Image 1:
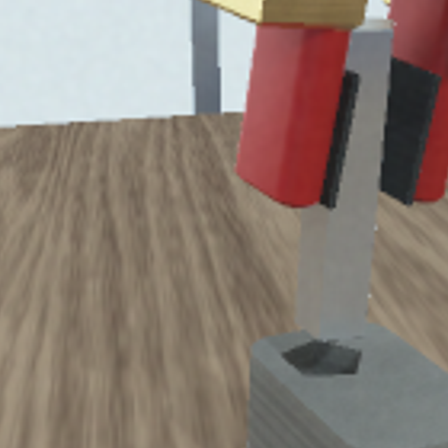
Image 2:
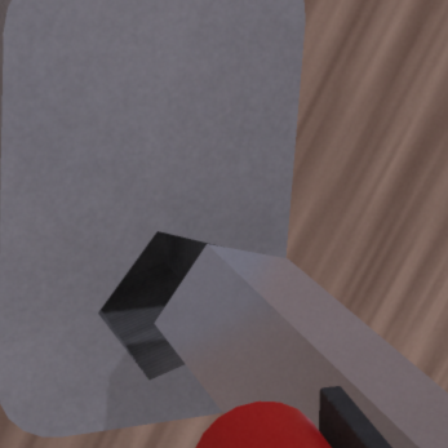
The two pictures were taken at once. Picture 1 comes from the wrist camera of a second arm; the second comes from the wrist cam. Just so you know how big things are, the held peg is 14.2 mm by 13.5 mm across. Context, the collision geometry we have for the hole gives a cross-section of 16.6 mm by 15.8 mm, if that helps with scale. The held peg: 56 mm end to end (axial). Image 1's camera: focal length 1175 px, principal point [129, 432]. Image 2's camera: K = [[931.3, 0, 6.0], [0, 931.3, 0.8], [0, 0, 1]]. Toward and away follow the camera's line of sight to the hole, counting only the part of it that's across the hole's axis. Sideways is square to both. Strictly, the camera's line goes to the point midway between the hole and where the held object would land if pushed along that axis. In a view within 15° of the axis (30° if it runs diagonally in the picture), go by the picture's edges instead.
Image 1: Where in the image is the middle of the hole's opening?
[323, 358]
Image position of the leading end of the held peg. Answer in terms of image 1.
[333, 327]
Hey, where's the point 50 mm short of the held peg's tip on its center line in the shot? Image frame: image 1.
[354, 59]
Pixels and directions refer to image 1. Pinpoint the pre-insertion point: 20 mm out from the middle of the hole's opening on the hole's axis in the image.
[330, 264]
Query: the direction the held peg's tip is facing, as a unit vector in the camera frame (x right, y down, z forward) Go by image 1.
[0.02, 0.86, 0.50]
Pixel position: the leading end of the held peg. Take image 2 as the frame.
[226, 309]
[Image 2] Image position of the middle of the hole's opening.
[177, 304]
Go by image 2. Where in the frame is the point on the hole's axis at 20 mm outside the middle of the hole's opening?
[279, 423]
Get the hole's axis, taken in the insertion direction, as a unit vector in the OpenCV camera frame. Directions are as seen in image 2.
[-0.25, -0.18, 0.95]
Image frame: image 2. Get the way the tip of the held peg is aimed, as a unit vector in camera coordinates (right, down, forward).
[-0.24, -0.18, 0.95]
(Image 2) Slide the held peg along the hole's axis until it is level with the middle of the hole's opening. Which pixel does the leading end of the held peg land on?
[186, 266]
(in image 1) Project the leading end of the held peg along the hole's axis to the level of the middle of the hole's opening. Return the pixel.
[330, 368]
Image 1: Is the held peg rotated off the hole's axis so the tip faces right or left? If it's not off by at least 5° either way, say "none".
none
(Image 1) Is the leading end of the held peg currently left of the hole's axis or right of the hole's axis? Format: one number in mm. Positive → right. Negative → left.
1.5
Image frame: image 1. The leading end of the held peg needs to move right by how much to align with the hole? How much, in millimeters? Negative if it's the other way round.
-1.5
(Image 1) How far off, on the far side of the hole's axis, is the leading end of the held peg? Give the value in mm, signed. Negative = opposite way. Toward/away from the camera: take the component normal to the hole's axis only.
-3.9
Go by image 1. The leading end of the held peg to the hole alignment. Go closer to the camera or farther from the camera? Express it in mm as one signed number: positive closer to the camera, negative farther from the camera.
-3.9
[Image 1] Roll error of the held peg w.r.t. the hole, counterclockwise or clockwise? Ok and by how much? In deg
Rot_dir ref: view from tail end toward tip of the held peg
counterclockwise, 3°
